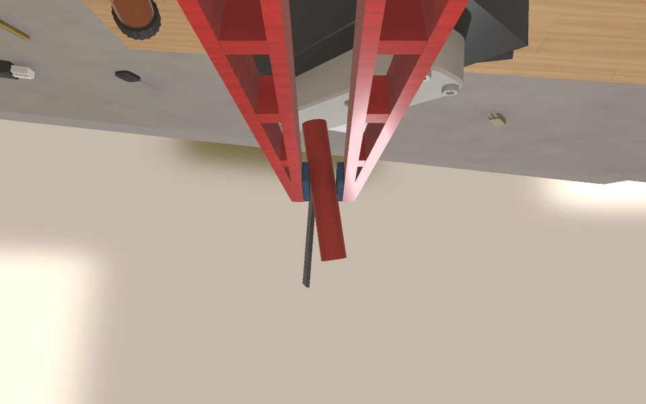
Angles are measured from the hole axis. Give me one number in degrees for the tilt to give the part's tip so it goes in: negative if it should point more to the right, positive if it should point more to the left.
-12°

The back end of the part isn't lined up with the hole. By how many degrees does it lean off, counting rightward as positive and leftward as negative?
+12°

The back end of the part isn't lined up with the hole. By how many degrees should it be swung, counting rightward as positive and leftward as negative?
-12°

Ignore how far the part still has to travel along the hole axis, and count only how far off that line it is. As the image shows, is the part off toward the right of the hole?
No

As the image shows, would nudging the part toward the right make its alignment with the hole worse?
No

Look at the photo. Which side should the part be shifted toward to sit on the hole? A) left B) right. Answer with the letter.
B

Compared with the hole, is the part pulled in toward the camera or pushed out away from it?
Pulled in

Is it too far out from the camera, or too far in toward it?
Too far in toward the camera, 6.6 mm.
